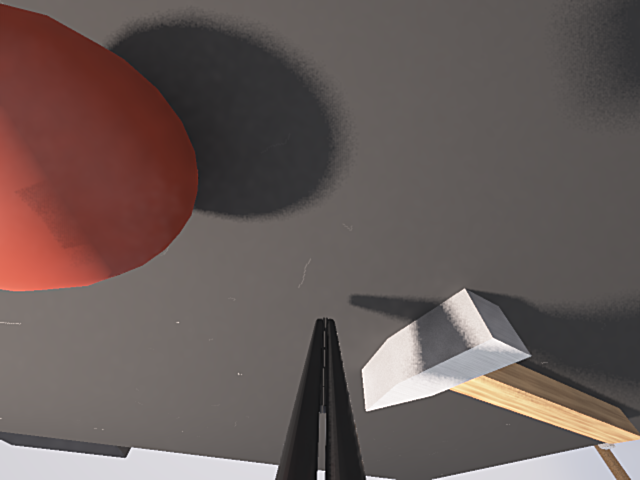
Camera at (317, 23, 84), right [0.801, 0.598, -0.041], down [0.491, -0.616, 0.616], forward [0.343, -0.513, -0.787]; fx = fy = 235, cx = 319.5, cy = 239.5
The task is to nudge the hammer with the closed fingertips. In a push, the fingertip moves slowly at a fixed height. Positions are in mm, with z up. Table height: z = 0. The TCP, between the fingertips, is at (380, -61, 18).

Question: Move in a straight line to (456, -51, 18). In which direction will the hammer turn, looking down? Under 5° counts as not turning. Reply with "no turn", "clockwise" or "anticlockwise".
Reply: no turn

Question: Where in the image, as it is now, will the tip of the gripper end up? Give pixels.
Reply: (438, 363)

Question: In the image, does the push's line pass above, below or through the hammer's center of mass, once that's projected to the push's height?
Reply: Through it
